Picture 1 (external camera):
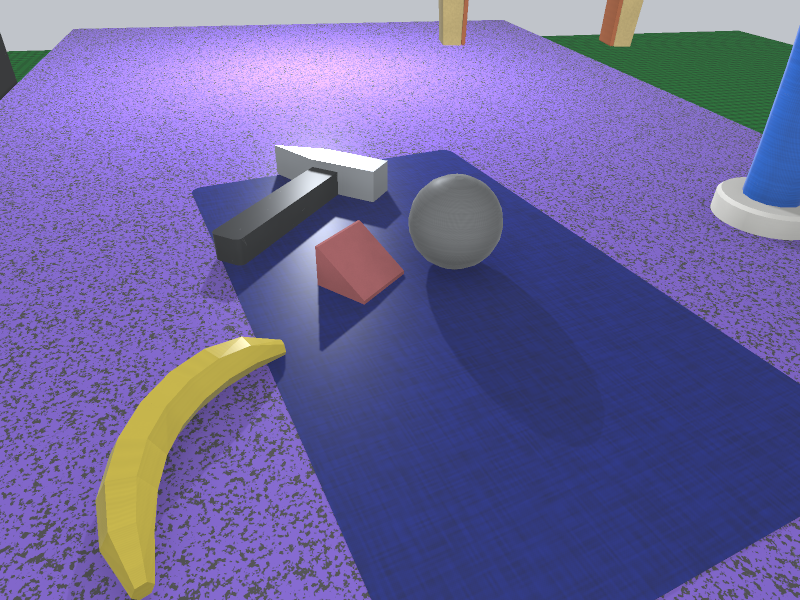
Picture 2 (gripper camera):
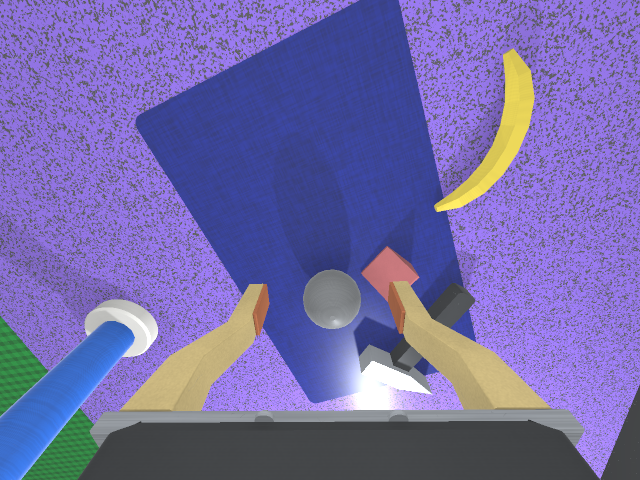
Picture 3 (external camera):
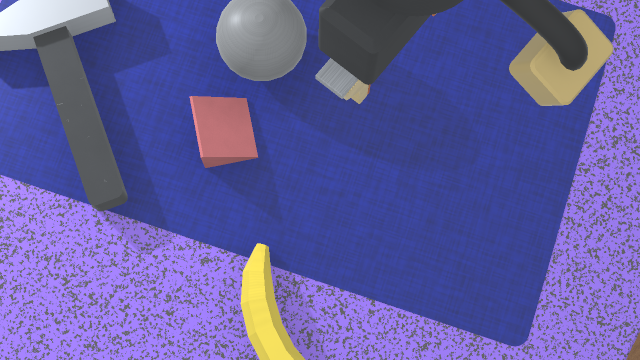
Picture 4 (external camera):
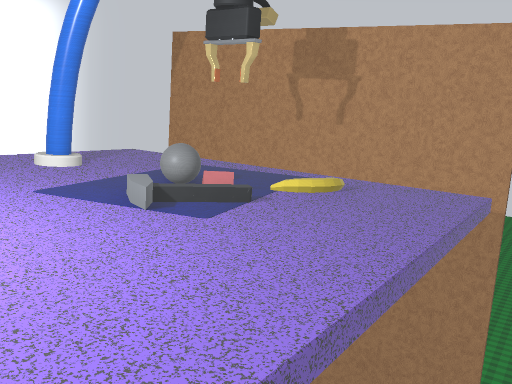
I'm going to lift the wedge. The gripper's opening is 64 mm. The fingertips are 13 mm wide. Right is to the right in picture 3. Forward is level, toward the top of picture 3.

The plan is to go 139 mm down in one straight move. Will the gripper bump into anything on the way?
No
